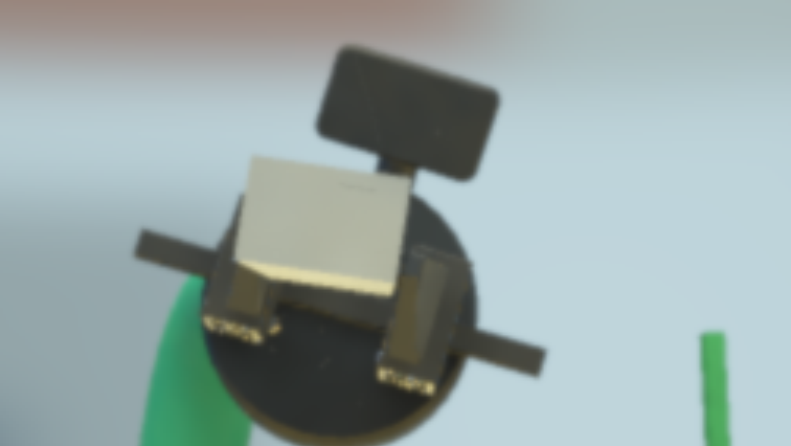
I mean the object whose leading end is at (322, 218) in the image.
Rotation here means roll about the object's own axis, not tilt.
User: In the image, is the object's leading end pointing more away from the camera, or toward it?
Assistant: Toward
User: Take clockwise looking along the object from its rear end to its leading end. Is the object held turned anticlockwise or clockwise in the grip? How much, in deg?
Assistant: 8° clockwise
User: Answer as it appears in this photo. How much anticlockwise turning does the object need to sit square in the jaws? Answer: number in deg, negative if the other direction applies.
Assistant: -8
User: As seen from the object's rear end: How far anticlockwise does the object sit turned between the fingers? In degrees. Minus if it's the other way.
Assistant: -8
